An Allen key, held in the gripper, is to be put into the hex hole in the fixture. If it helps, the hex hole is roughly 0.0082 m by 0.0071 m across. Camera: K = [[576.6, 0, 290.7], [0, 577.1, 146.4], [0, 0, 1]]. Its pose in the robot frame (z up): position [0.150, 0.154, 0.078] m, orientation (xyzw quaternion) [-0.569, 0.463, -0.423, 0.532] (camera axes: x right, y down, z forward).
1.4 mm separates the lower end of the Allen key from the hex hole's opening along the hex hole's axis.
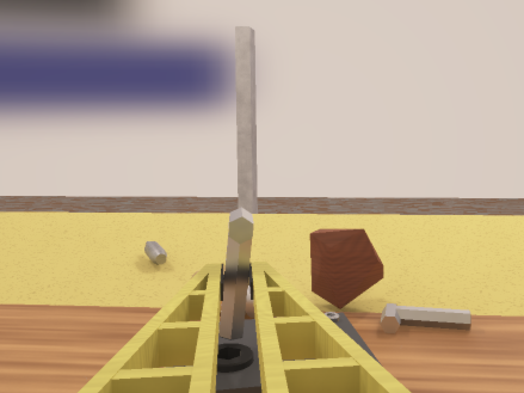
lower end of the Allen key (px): (230,335)
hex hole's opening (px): (227,353)
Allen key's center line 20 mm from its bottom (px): (237,266)
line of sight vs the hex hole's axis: 66.1 deg
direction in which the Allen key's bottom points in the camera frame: [-0.10, 0.99, 0.06]
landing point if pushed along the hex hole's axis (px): (230,340)
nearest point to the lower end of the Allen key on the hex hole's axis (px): (227,348)
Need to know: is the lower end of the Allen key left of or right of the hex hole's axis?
right
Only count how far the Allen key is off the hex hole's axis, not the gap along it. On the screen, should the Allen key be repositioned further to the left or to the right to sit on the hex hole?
It should be repositioned further to the left.
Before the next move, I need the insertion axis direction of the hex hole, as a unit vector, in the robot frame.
[0.00, 0.00, -1.00]
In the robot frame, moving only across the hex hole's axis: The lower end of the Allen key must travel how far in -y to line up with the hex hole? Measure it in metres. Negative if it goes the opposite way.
0.0019
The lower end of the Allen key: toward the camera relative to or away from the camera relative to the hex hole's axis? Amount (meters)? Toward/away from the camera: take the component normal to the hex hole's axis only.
0.0086 m away
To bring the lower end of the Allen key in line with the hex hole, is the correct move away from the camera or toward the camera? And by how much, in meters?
0.0086 m toward
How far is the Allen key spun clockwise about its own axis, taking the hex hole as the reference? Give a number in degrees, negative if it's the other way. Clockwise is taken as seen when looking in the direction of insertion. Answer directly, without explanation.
4.2
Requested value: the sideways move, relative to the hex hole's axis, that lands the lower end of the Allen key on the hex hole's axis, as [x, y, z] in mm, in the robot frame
[-8.4, -1.9, 0.0]
